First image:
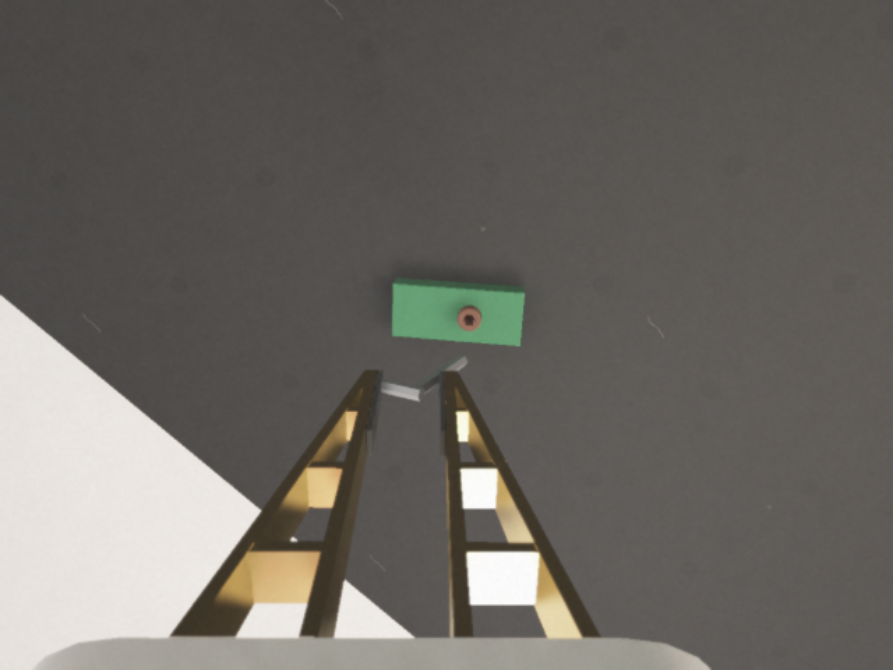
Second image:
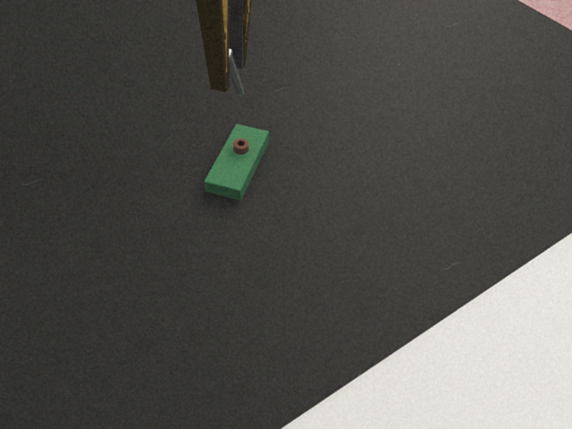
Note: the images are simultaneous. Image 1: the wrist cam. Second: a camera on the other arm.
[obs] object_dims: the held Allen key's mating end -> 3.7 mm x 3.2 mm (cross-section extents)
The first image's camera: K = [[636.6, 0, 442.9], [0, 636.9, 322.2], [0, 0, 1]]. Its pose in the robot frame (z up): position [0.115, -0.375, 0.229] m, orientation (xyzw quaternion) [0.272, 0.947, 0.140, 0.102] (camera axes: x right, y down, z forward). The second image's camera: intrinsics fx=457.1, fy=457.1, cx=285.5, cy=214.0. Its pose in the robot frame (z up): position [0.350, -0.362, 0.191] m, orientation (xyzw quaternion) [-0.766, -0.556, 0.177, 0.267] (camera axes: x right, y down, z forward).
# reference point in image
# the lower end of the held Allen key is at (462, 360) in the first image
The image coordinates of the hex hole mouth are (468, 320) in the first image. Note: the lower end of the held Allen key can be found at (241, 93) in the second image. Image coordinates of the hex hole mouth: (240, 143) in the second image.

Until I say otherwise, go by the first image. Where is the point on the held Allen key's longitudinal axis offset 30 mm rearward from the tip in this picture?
(415, 393)
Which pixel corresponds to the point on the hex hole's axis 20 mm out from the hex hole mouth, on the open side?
(464, 339)
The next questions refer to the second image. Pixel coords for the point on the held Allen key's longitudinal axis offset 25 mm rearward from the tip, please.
(230, 61)
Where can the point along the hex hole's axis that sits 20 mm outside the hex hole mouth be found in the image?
(238, 115)
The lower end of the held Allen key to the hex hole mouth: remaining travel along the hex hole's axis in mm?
33.5 mm
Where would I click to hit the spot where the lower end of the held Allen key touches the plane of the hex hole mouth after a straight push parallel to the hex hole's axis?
(244, 142)
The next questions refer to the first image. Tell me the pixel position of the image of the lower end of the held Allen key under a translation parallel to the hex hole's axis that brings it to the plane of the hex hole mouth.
(470, 325)
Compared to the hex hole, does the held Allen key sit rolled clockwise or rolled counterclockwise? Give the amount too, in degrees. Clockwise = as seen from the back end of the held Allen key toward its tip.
Can't tell exactly from this view: somewhere between 10° clockwise and 24° counterclockwise. A closer look or another angle would help.
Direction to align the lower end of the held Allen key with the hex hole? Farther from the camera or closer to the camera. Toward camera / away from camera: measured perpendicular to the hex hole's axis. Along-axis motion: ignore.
closer
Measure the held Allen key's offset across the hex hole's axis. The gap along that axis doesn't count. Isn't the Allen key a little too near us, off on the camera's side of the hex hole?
No
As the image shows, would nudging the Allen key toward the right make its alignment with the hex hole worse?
Yes
